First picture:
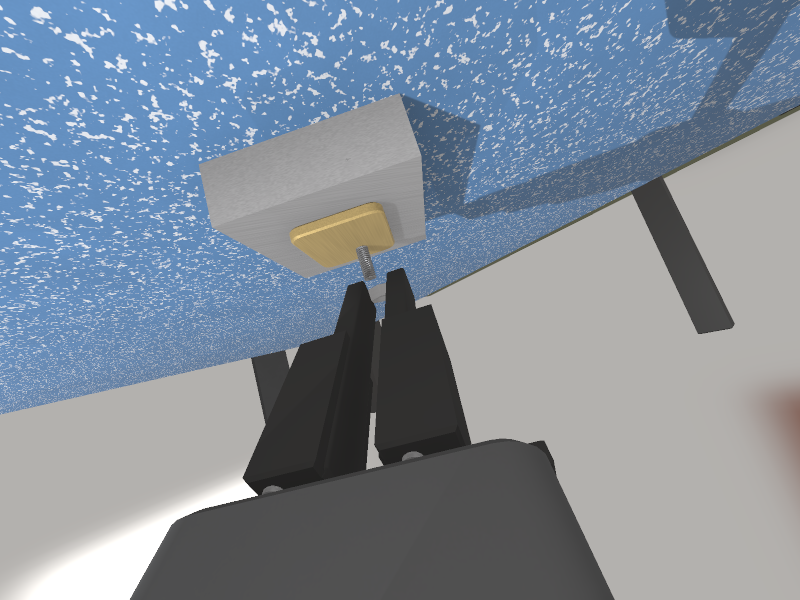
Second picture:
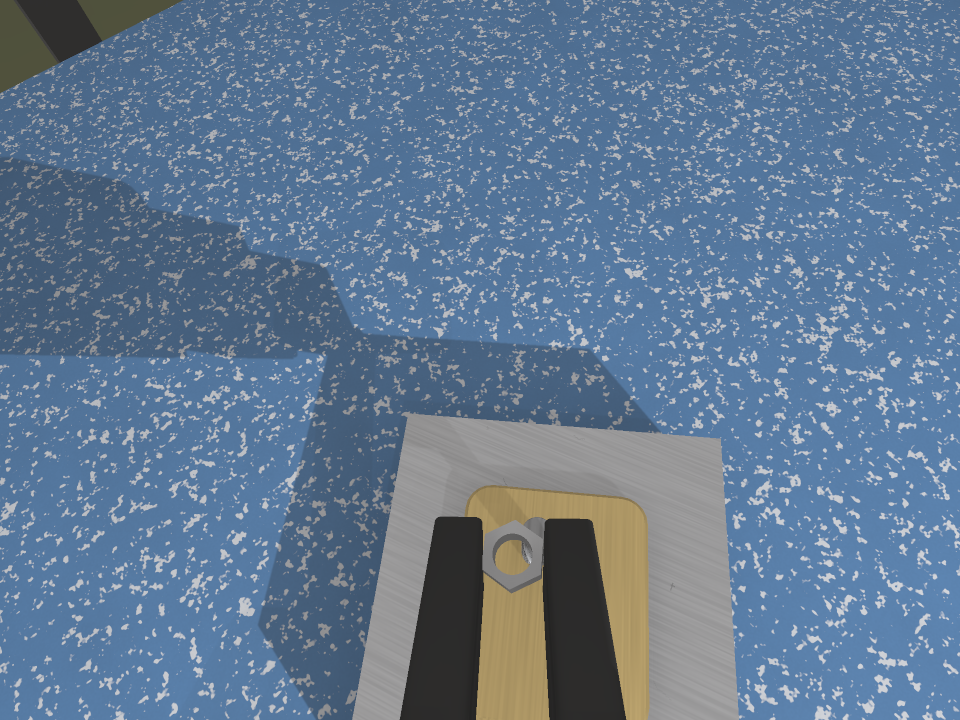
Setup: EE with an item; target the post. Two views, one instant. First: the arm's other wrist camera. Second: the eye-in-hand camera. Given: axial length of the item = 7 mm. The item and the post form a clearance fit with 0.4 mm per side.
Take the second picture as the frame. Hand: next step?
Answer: Swing the item's tail end 2.9° right and 2.9° up in the image, pivoting on its leading end. Move the item 6 mm right and 8 mm up in the image. Then guide it straight on.
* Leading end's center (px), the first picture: [379, 287]
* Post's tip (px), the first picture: [370, 278]
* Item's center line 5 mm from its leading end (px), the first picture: [382, 295]
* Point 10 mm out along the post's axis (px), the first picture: [375, 294]
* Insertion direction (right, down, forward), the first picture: [-0.29, -0.94, 0.17]
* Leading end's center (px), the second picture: [514, 559]
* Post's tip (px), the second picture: [537, 532]
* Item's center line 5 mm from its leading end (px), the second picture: [512, 555]
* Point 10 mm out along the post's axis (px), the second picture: [538, 521]
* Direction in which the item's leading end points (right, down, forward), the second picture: [0.11, 0.44, 0.89]
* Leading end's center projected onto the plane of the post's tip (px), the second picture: [515, 568]
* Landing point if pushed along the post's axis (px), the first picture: [375, 272]
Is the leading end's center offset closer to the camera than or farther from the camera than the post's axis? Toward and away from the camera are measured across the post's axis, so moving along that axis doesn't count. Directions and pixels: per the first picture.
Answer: Closer
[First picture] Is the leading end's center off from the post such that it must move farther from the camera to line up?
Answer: Yes
